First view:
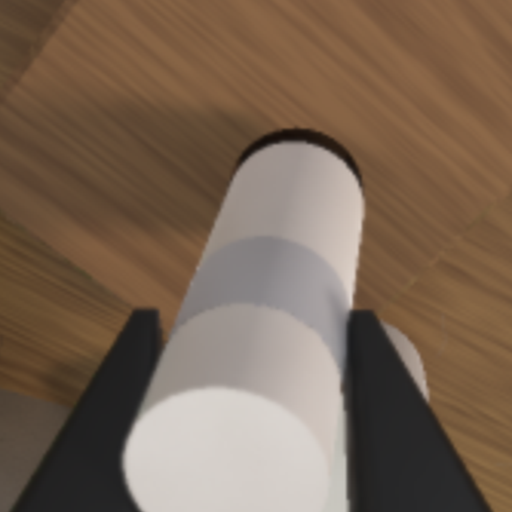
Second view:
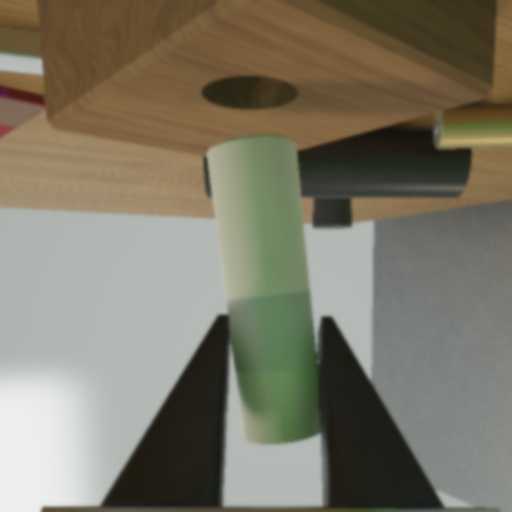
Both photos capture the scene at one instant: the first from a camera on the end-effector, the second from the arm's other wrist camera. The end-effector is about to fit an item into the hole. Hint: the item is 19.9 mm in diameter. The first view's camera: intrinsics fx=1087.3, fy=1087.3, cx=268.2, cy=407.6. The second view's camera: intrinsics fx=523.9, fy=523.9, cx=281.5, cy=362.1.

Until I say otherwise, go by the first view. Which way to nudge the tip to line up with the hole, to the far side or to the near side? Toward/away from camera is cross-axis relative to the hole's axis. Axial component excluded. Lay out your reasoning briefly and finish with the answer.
The first view: tip at [295, 205], hole at [295, 193]
The second view: tip at [251, 145], hole at [249, 94]
Let g be the gap along the axis, d the offset away from the first view's camera, and s the offset to the right in the first view
s ≈ 0.1 mm
In the first view it looks 1.7 mm out along the axis: 0.38 g + 0.92 d = 1.7
In the second view it looks 10.1 mm out along the axis: 0.95 g - 0.31 d + 0.01 s = 10.1
Solving: g = 9.9 mm, d = -2.2 mm
=> far side
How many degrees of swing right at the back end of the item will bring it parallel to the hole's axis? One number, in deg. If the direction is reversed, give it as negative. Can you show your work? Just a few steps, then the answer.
Tip at [295, 205]
50 mm back along its center line: [249, 385]
If it were straight, that would be at [294, 388]
The difference has a component of 44.8 px left
At about 9.23 px/mm, that's 44.8 / 9.23 = 4.9 mm
Its back end leans asin(4.9 / 50) = 6° that way, so its tip points right
=> 6
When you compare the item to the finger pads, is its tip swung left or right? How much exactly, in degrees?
right, 7°
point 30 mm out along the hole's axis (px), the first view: [294, 281]
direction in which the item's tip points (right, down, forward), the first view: [0.12, -0.55, 0.83]
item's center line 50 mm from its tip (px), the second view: [276, 365]
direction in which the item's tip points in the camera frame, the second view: [-0.11, -0.98, -0.16]
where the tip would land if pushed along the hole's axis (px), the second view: [250, 97]
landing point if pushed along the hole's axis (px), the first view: [296, 179]
